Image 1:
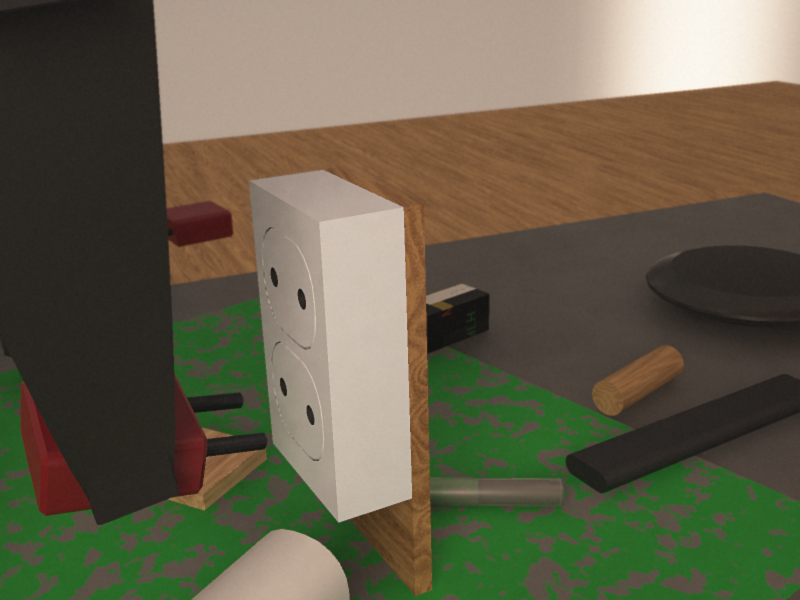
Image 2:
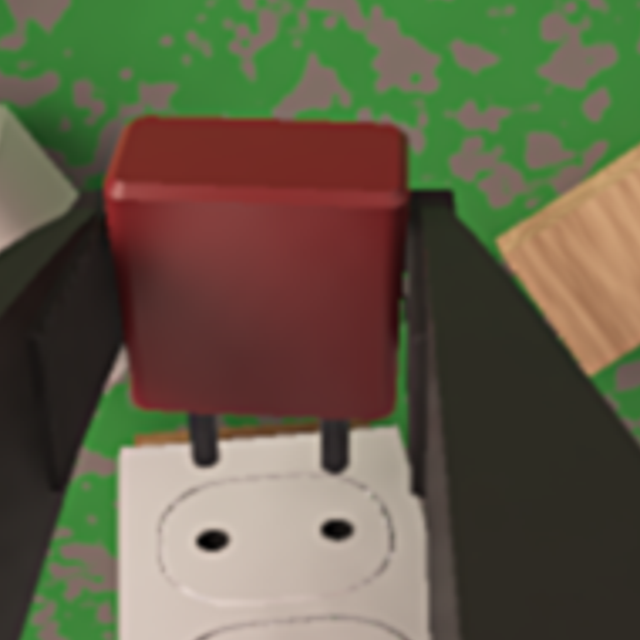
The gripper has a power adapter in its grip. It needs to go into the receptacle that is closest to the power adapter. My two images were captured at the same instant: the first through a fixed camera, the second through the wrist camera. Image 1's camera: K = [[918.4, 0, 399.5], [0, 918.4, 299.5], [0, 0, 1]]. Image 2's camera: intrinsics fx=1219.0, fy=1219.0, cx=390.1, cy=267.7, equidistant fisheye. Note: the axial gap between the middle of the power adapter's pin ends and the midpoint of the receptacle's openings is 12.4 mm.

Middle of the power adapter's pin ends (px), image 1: [253, 419]
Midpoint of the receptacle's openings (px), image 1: [296, 400]
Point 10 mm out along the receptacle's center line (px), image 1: [261, 409]
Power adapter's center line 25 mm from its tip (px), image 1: [157, 430]
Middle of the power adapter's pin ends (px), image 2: [270, 463]
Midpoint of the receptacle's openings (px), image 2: [275, 535]
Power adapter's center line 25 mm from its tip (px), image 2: [265, 338]
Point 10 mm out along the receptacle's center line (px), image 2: [272, 485]
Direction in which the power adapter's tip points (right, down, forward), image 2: [-0.04, 0.77, 0.63]
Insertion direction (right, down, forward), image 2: [-0.02, 0.87, 0.50]
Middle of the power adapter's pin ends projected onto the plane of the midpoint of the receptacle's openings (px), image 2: [273, 525]
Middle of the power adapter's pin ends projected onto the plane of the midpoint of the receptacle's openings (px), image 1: [297, 408]
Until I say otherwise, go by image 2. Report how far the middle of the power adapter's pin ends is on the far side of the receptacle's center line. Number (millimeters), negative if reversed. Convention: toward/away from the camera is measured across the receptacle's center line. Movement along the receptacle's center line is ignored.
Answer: 2.2
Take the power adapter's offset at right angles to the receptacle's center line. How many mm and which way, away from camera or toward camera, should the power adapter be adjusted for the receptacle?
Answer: 2.2 mm toward the camera.
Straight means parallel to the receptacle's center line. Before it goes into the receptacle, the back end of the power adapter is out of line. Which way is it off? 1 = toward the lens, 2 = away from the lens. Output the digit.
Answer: 1
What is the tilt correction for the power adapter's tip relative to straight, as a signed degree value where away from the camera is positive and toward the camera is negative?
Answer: -9°
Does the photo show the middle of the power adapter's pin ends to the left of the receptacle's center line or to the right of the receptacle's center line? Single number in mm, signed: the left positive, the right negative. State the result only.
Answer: 0.2
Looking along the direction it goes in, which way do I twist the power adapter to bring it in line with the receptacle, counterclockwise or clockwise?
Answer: Twist it 10° counterclockwise.
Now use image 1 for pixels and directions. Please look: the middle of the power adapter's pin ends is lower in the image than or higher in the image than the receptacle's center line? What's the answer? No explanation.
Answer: Lower
